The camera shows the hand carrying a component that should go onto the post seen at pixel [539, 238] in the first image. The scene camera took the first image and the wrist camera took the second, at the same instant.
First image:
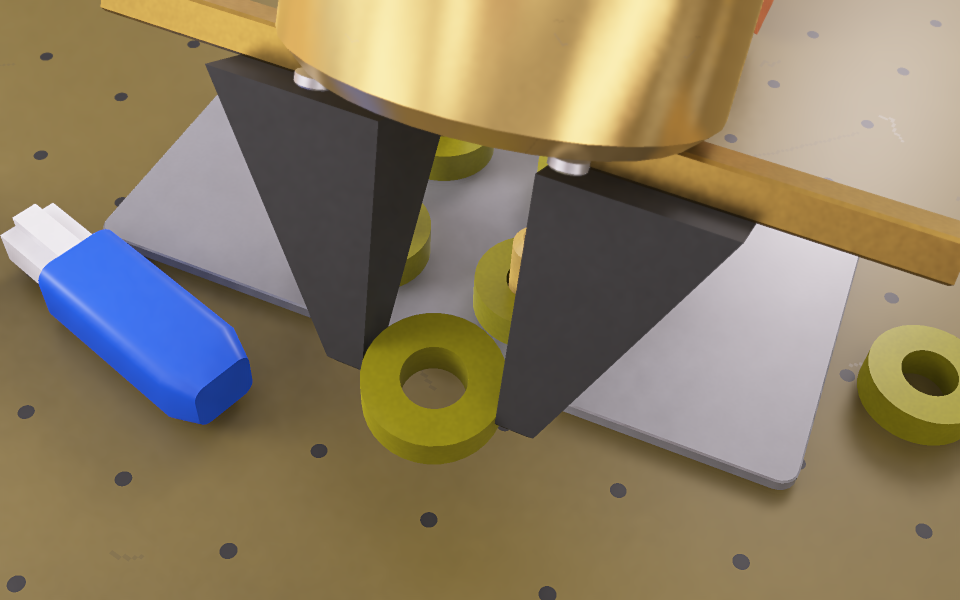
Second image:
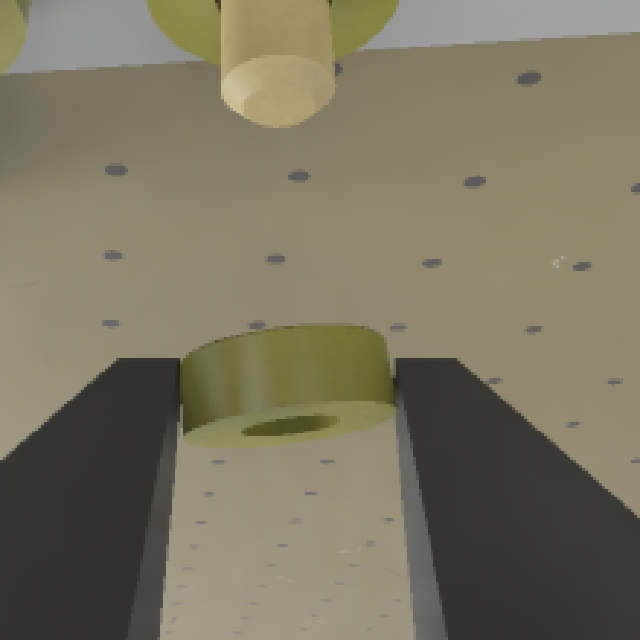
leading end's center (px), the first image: [433, 398]
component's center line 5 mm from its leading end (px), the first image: [434, 383]
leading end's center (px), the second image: [283, 352]
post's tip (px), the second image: [279, 107]
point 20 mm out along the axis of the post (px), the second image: [290, 365]
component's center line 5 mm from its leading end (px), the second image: [288, 403]
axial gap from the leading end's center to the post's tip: 3.3 mm
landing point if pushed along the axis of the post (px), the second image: [281, 322]
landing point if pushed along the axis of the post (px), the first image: [433, 410]

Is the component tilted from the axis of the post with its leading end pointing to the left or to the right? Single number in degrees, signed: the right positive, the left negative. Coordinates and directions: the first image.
-1

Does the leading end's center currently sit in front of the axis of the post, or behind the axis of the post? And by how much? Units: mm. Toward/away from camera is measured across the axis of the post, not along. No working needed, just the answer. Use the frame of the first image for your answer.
in front, 38.4 mm

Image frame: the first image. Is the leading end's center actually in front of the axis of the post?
yes

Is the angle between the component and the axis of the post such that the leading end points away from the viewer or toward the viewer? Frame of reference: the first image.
away

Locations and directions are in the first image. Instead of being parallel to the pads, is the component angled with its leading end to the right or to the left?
left

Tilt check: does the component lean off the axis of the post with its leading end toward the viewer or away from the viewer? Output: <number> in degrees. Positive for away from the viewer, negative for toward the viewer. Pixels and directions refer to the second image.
-9

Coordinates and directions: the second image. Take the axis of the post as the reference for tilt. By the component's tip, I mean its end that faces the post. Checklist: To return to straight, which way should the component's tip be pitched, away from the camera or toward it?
The tip should be pitched 9° away from the camera.
